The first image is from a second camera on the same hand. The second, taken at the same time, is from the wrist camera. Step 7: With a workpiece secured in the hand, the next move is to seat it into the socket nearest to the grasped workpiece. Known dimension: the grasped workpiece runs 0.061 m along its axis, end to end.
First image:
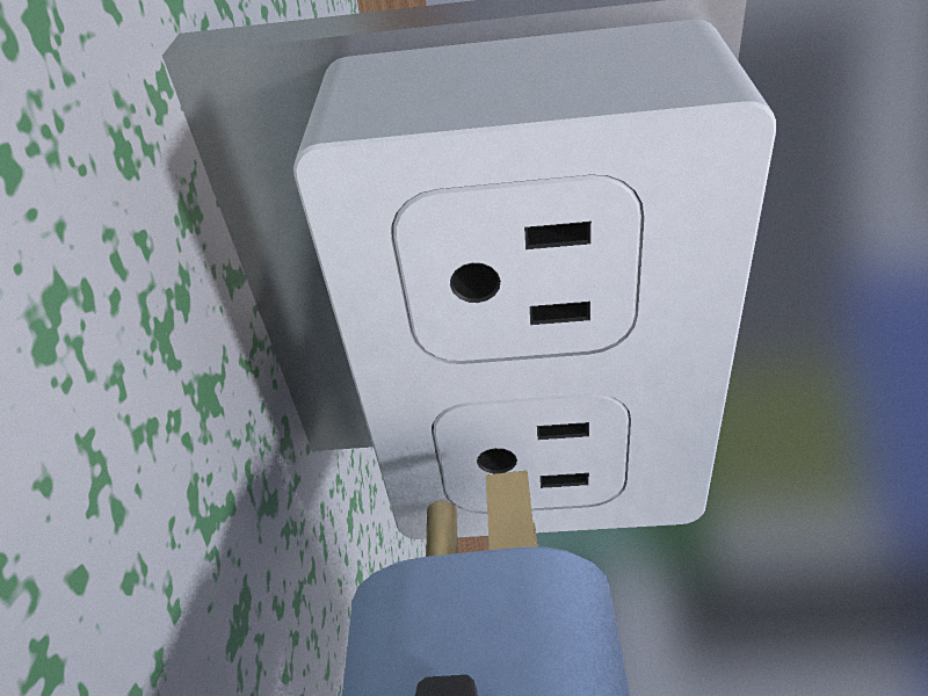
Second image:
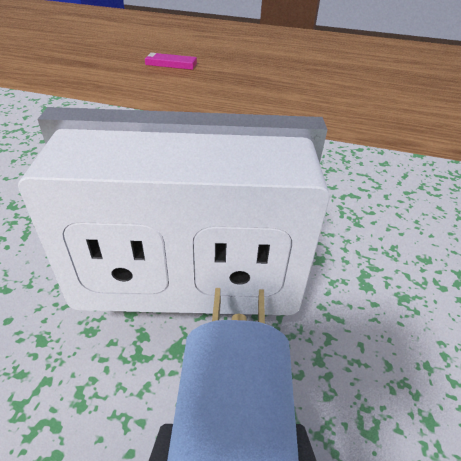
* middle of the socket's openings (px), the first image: (532, 458)
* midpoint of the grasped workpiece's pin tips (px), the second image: (239, 305)
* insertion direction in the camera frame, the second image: [0.00, -0.68, 0.74]
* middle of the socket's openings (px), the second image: (240, 265)
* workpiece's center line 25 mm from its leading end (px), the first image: (484, 656)
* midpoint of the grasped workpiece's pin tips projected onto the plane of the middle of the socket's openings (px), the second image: (238, 284)
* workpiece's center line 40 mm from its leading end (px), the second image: (233, 447)
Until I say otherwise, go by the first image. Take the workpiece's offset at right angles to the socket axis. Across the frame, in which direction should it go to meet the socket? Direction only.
right
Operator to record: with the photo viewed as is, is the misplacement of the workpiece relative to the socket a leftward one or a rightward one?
Leftward
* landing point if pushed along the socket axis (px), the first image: (478, 462)
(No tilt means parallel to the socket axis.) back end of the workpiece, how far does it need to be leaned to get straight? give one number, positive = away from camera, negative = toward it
+3°
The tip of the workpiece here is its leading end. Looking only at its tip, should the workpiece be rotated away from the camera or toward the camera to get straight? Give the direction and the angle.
Toward the camera, 3°
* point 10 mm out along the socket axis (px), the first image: (536, 509)
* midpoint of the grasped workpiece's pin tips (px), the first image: (478, 504)
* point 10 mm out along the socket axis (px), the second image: (241, 291)
